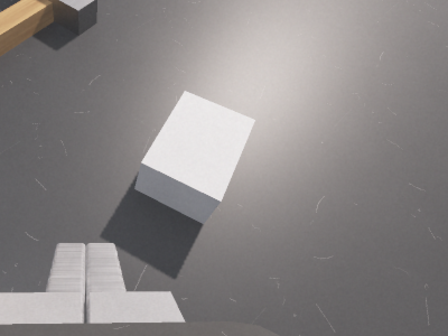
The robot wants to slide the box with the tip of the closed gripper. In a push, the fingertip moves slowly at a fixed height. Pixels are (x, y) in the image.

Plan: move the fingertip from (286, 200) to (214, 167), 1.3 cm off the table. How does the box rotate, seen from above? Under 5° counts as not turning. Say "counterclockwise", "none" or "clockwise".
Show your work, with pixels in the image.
In the image, it goes mostly left.
The center of mass is at (193, 154).
The push's line passes through the center of mass.
Pushing left, through the center of mass, slides it with almost no turn.
Answer: none
